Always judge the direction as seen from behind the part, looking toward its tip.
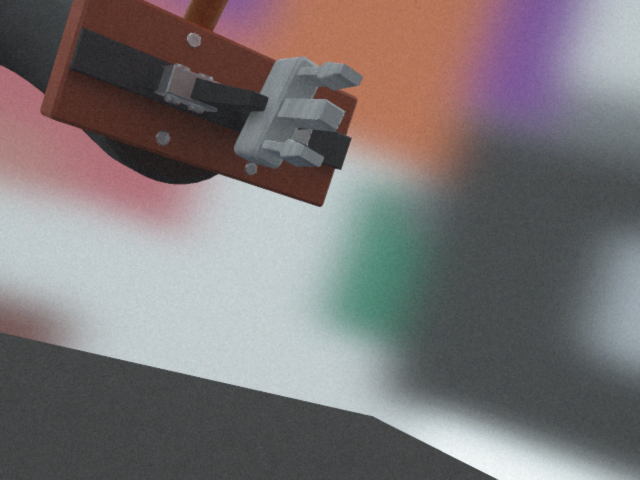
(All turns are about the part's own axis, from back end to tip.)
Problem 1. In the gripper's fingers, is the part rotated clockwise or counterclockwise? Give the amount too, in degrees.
Counterclockwise, 8.5°
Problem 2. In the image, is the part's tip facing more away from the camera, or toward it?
Toward
